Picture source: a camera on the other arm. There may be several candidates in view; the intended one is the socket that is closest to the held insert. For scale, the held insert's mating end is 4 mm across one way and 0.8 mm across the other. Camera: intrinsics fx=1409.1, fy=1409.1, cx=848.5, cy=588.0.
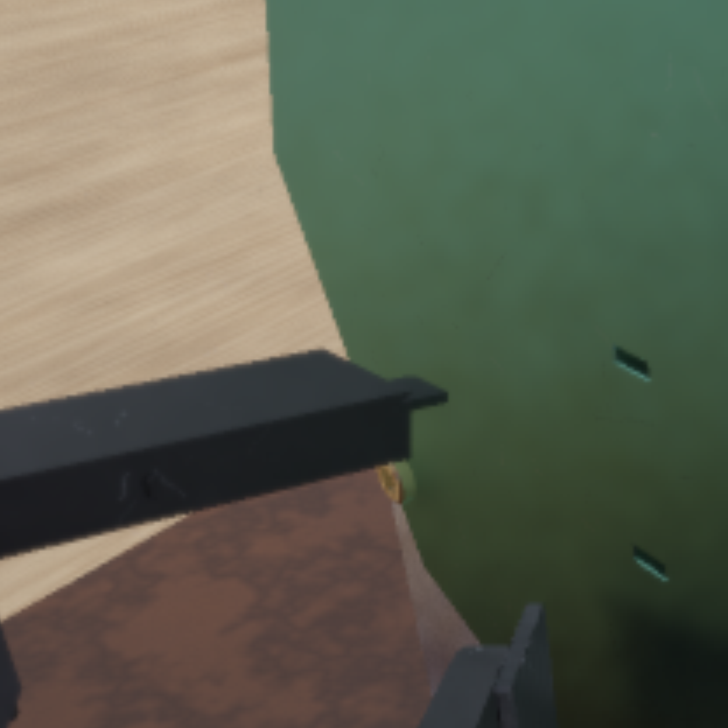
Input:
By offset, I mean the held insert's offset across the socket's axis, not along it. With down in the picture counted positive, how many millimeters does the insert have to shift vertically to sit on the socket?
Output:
2.8 mm

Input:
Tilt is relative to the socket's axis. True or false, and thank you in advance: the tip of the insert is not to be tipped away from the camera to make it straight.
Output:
True

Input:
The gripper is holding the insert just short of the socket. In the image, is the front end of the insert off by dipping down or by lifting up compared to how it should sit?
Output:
down

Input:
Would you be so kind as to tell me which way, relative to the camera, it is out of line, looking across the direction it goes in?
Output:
Toward the camera
